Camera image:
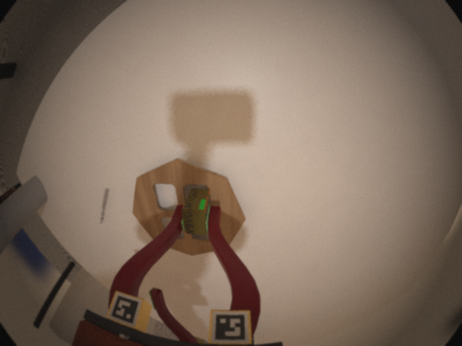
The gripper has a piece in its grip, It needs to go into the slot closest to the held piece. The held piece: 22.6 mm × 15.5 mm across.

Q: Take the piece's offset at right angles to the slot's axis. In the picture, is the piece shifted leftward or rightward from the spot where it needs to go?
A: It's shifted rightward.
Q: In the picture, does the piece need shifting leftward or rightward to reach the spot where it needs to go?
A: It needs shifting leftward.
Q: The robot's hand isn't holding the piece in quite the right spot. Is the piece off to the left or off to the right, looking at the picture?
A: It's off to the right.
